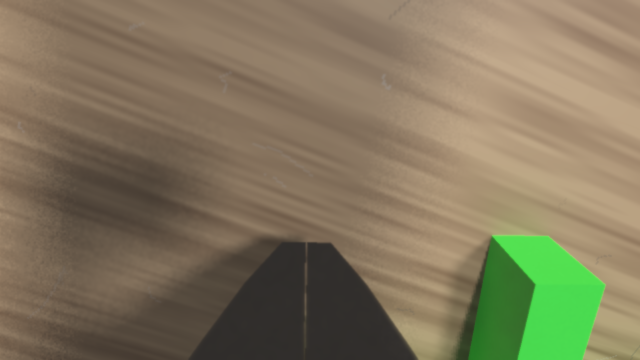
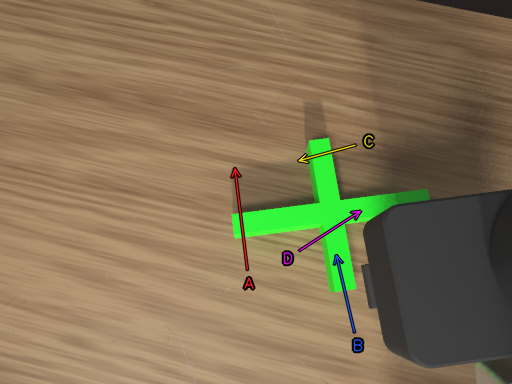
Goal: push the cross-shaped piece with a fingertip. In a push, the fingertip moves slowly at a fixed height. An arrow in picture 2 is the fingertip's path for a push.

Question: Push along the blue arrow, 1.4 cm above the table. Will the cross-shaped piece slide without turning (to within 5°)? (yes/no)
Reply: yes
